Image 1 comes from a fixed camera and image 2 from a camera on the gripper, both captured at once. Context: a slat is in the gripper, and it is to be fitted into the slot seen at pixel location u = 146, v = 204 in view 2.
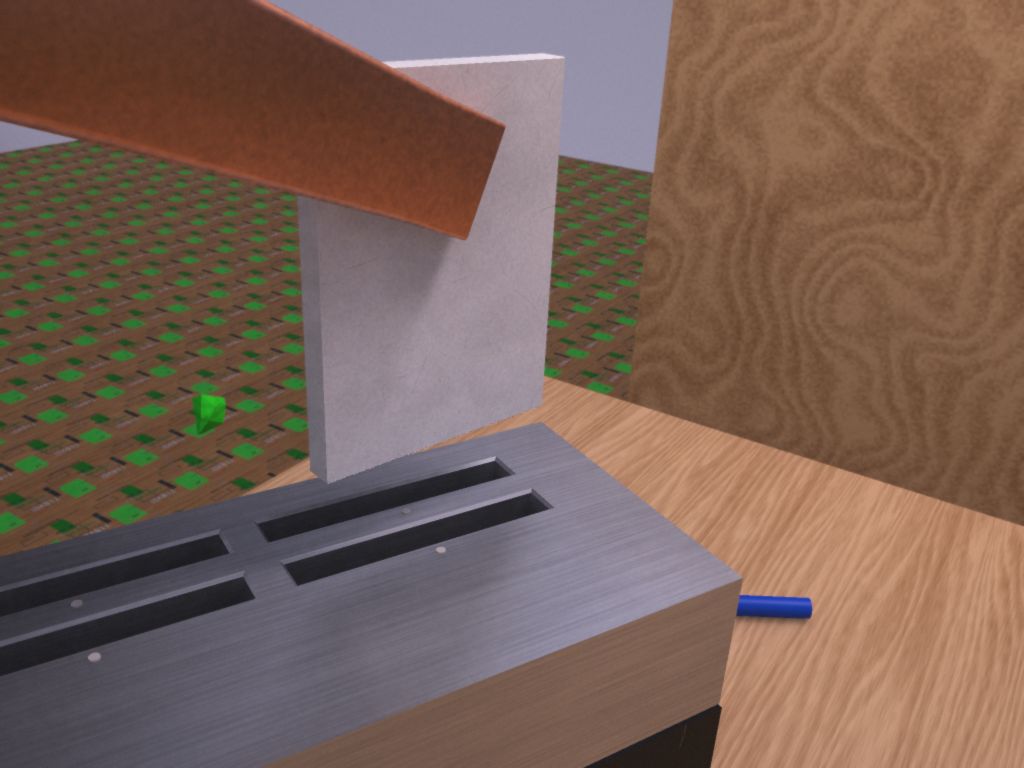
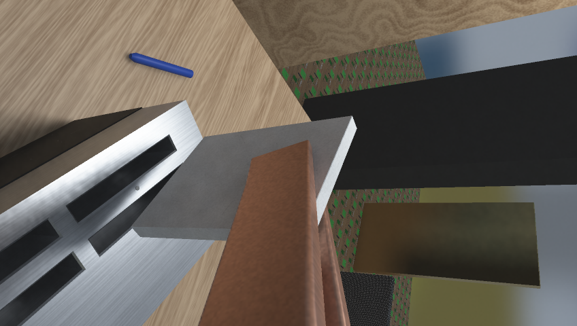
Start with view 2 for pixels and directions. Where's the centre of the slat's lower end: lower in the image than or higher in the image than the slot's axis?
Higher
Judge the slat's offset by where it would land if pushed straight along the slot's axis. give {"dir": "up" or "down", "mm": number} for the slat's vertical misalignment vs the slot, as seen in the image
{"dir": "up", "mm": 9.9}
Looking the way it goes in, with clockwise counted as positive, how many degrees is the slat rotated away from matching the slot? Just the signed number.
-10.4
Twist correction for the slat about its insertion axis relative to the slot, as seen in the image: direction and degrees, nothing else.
clockwise 10.4°
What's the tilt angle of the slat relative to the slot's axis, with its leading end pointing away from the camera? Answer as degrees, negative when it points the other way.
0.2
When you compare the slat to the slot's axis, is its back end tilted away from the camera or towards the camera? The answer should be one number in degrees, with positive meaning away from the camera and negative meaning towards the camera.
-0.2
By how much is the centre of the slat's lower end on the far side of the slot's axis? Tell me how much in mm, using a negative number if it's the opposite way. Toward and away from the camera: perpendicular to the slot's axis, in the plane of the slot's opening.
1.0
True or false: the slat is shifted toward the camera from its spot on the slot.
False
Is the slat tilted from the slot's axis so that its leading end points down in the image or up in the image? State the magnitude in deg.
Down, 0.8°
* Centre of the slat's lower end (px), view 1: (434, 436)
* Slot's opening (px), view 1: (424, 532)
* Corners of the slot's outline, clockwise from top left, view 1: (283, 561), (531, 490), (550, 507), (297, 583)
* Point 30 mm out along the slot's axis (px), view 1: (426, 408)
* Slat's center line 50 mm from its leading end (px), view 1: (438, 208)
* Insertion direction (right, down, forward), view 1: [-0.05, 0.90, 0.43]
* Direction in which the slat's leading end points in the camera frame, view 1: [-0.05, 0.91, 0.42]
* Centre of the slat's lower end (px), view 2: (175, 181)
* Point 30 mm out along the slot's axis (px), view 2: (193, 204)
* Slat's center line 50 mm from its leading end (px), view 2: (268, 175)
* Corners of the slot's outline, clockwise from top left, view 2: (90, 239), (182, 164), (188, 177), (100, 254)
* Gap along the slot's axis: 18.2 mm
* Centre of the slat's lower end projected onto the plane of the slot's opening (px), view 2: (147, 182)
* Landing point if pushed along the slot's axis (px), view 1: (433, 507)
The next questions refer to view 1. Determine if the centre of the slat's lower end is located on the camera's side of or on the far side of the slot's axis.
Far side
